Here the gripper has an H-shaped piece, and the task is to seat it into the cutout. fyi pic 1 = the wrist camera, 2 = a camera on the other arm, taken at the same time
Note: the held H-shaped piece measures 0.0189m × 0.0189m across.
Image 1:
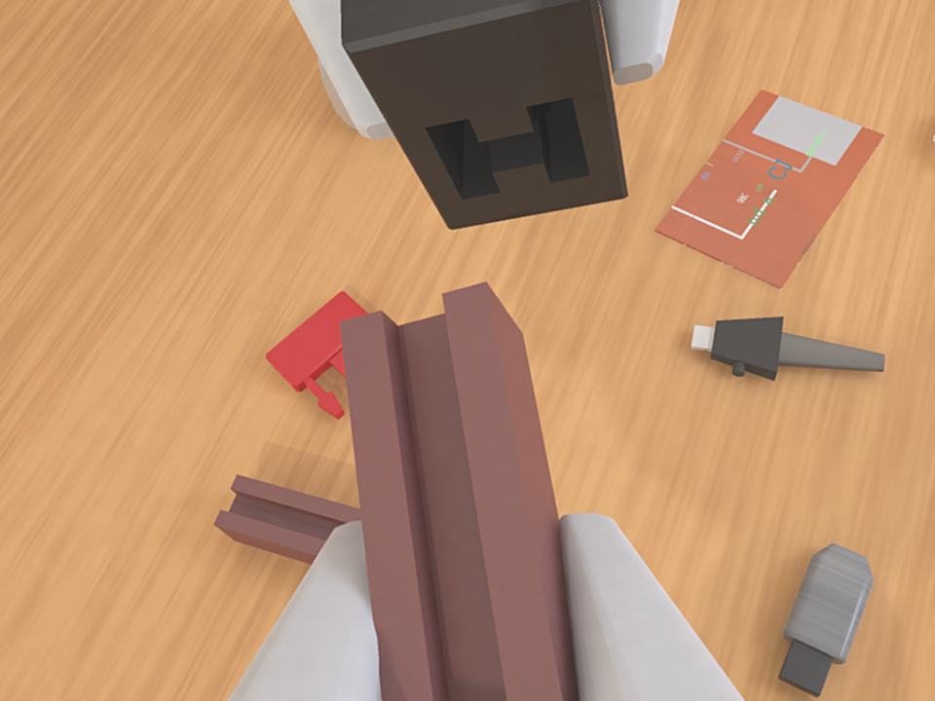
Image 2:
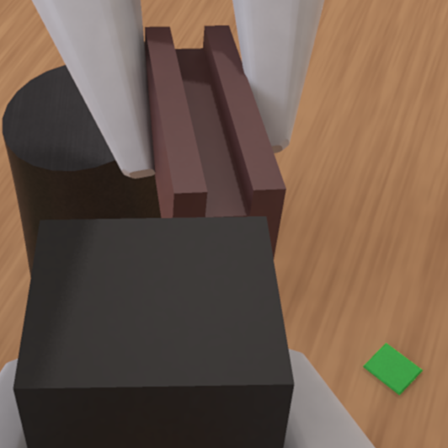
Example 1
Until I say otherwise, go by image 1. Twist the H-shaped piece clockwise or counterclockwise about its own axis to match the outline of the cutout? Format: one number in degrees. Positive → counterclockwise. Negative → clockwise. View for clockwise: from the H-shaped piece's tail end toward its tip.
-3

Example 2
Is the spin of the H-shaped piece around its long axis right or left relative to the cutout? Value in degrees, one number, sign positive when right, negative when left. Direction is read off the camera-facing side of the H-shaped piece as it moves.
-3

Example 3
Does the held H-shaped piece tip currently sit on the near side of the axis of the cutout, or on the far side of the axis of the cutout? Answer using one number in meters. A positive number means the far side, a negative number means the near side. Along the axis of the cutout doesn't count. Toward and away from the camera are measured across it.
+0.0018

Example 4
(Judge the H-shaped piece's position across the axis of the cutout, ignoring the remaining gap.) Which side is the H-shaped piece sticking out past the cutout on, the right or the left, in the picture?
left

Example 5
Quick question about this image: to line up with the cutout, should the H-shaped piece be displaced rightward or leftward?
It should be displaced rightward.

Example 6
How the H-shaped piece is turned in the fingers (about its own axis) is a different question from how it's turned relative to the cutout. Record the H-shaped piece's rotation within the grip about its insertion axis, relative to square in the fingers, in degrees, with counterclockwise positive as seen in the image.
+16°

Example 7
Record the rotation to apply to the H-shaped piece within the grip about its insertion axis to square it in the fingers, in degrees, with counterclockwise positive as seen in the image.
-16°
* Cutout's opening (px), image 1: (512, 153)
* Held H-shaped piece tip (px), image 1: (436, 328)
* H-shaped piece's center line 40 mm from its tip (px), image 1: (486, 649)
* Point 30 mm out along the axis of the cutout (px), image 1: (532, 357)
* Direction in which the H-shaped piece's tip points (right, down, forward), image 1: [-0.15, -0.92, 0.36]
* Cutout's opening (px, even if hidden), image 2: (157, 346)
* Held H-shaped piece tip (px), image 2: (225, 233)
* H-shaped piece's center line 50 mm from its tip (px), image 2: (189, 82)
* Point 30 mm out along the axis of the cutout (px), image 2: (156, 214)
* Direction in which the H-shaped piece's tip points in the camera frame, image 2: [0.10, 0.66, -0.75]
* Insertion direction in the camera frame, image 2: [0.01, 0.67, -0.74]
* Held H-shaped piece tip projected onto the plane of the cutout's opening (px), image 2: (237, 343)
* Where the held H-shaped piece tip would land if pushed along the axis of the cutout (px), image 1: (427, 167)
